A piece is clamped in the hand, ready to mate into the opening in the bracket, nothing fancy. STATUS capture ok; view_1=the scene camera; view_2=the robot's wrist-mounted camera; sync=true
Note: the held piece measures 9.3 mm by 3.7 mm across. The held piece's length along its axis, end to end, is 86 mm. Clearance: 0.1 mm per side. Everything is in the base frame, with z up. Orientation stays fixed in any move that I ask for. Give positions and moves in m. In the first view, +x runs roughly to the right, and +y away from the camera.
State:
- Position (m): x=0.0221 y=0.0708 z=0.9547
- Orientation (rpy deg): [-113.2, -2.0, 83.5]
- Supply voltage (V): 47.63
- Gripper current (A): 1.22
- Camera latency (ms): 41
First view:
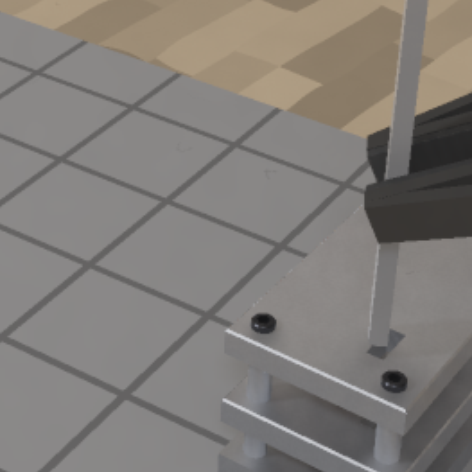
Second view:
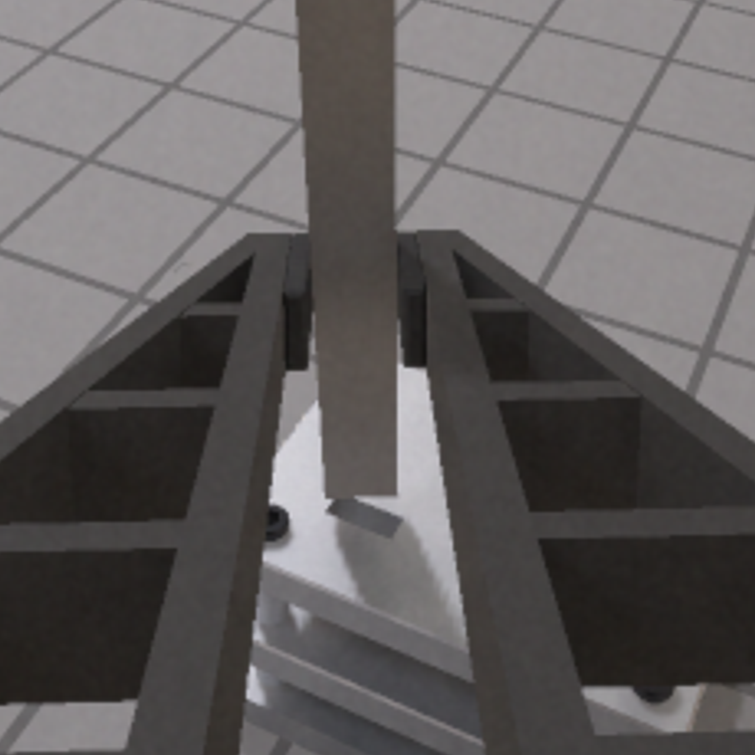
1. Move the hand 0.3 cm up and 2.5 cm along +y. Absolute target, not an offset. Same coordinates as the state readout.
x=0.0221 y=0.0958 z=0.9577
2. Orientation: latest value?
[-113.2, -2.0, 83.5]
